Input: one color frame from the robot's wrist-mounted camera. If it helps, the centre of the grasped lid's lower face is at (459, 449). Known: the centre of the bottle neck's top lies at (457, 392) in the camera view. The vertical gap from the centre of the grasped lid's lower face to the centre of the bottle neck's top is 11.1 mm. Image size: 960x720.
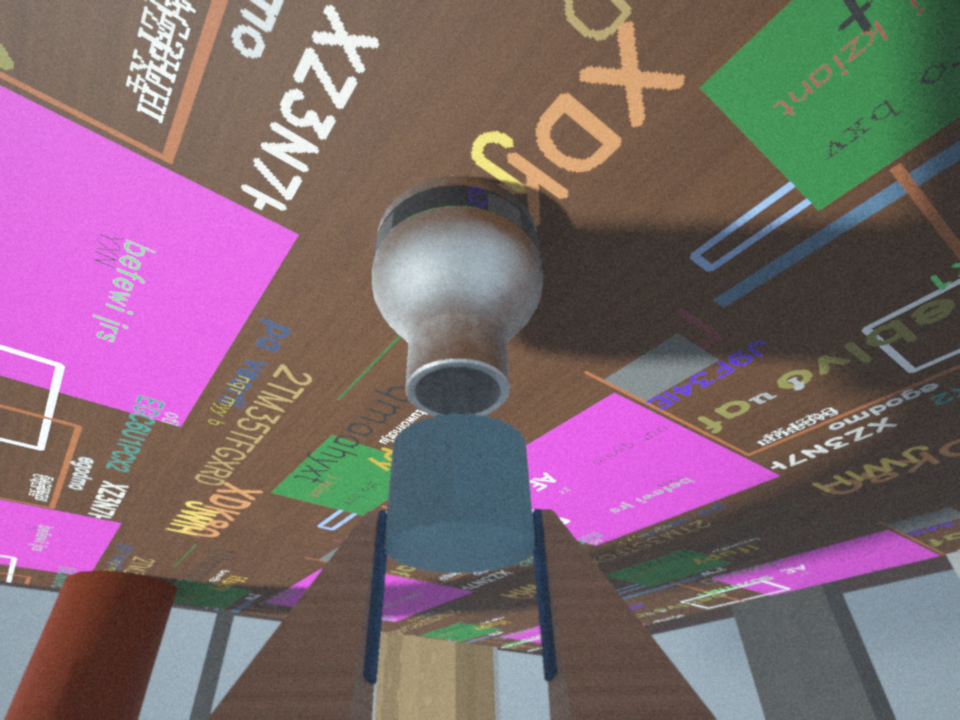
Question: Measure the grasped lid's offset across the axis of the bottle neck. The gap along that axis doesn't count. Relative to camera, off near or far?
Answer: Far
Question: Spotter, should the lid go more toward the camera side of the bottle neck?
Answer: Yes
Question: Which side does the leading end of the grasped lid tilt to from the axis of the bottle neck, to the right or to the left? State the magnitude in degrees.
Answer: 0 degrees
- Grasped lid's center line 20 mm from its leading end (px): (460, 542)
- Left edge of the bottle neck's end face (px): (407, 393)
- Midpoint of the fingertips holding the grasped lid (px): (460, 515)
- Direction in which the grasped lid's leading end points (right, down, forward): [-0.01, -0.78, 0.62]
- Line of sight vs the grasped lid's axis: 61 degrees
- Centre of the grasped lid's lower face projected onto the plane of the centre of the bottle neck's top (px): (459, 405)
